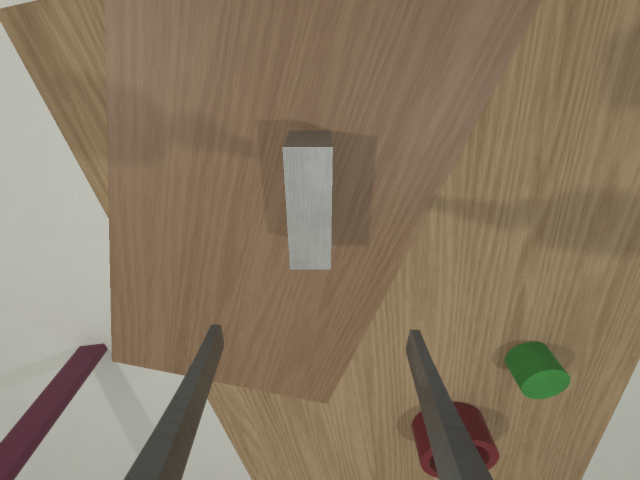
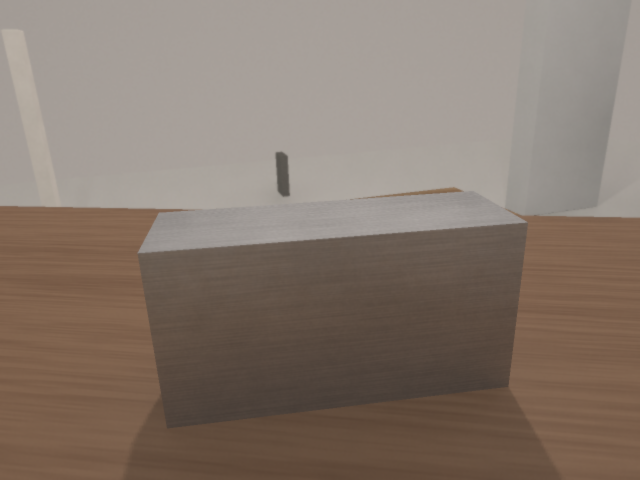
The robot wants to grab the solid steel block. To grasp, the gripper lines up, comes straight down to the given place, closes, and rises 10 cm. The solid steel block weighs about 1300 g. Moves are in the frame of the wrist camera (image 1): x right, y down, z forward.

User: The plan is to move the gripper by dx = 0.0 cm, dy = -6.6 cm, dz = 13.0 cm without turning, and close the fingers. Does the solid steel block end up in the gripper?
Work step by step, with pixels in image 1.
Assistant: Open fingertips: (272, 201) and (363, 203)
Their height above the table: 3.1 cm
Way in: clear.
The fingers overlap it by 2.0 cm from their tips.
Width at the pads: 3.3 cm
Once gripped, the pads press on it head-on.
Weight: about 1300 g
Center of mass: (310, 200), 0.1 cm horizontally from the middle of where it's gripped
The pads can hold that.
Answer: Yes

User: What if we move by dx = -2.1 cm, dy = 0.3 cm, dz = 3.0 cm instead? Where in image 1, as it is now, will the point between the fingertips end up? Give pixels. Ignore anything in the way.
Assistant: (272, 325)

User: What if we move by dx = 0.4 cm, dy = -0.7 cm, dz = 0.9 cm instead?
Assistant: (325, 313)
